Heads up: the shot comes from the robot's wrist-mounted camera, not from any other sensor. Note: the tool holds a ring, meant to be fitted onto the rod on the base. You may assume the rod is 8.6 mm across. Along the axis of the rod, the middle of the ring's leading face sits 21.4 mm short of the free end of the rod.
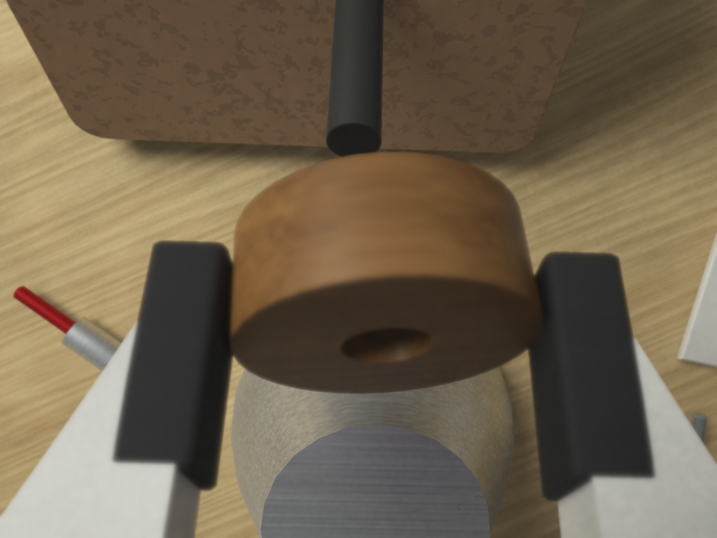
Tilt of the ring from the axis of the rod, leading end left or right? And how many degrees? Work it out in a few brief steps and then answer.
Leading end at (377, 239)
10 mm back along its center line: (383, 309)
If it were straight, that would be at (376, 309)
The difference has a component of 7.4 px right
At about 8.14 px/mm, that's 7.4 / 8.14 = 0.9 mm
Its tail end leans asin(0.9 / 10) = 5° that way, so its leading end points left
=> Left, 5°

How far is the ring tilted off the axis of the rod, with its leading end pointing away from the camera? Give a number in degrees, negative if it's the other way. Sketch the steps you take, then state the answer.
If it were straight, the ring would be seen about 59° from end-on
It's seen about 60° from end-on
Its tail end leans 60 - 59 = 1° away from the camera, so its leading end points toward the camera
=> -1

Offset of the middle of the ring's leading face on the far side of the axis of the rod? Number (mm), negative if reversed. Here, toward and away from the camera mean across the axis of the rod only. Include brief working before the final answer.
Leading end at (377, 239), rod at (353, 141)
Gap along the axis ≈ 21.4 mm
Pushed straight on, it lands at (380, 112)
Its miss has a component of 29.6 px toward the camera
Scale that way ≈ 4.42 px/mm
Offset = 29.6 / 4.42 = 6.7 mm
=> -6.7

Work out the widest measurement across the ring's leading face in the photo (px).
286 px

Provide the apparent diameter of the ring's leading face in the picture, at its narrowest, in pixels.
147 px

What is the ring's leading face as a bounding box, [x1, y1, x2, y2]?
[234, 150, 519, 300]

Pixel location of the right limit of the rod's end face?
(381, 142)

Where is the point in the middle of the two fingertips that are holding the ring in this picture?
(383, 271)

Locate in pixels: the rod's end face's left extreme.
(326, 140)

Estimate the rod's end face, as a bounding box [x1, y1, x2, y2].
[326, 123, 381, 158]

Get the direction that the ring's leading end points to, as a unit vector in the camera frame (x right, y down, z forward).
[-0.06, -0.88, 0.47]

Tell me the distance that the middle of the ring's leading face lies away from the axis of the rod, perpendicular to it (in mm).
7.7 mm
